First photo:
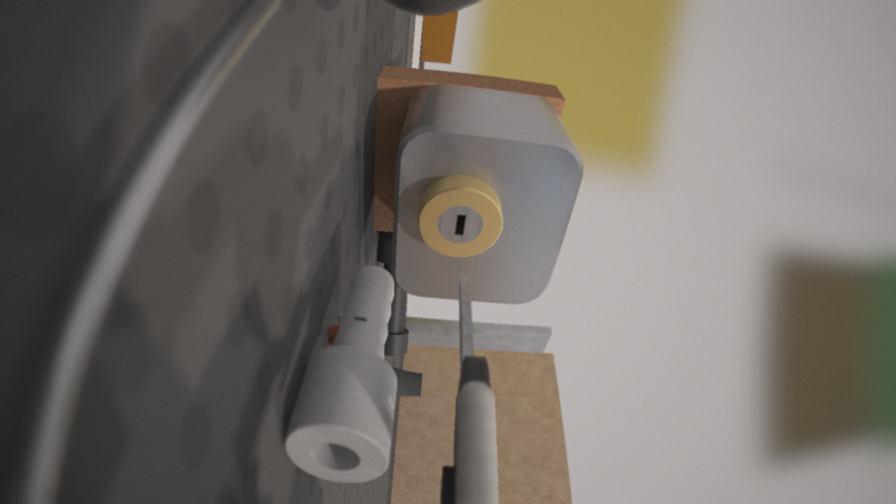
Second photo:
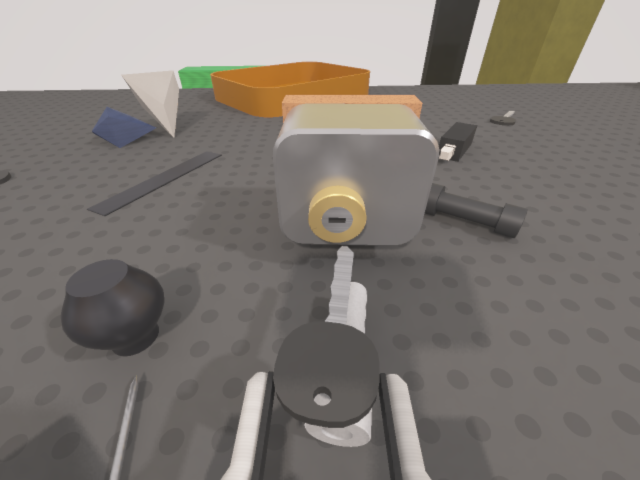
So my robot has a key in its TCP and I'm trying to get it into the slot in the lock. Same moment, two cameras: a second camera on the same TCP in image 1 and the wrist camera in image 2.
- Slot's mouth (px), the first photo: (460, 225)
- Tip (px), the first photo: (464, 279)
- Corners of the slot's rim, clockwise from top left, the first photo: (457, 214), (466, 215), (463, 235), (454, 234)
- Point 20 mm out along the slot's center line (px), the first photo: (461, 273)
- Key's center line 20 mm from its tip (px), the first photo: (466, 333)
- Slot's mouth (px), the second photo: (337, 220)
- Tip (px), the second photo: (344, 248)
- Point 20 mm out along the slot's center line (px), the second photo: (338, 251)
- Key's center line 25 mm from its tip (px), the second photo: (336, 303)
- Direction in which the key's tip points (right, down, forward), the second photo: [0.17, -0.62, 0.77]
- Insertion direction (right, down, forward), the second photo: [0.04, -0.62, 0.78]
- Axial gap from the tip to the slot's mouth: 19.6 mm
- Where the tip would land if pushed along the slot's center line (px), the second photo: (342, 218)
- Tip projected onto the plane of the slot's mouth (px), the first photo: (463, 231)
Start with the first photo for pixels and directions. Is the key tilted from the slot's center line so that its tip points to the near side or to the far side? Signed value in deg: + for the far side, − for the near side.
7.4
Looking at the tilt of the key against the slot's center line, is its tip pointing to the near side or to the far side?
Far side
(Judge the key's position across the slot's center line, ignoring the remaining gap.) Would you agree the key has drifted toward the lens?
No
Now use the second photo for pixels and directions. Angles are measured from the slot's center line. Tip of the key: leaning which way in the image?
Right
